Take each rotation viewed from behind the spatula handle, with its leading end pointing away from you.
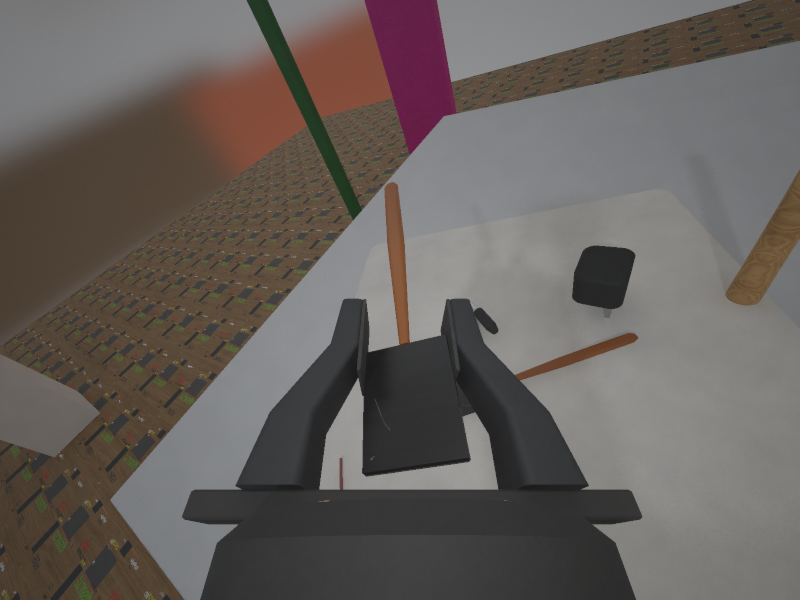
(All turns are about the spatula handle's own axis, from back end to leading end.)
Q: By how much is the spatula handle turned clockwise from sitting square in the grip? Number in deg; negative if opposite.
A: -19
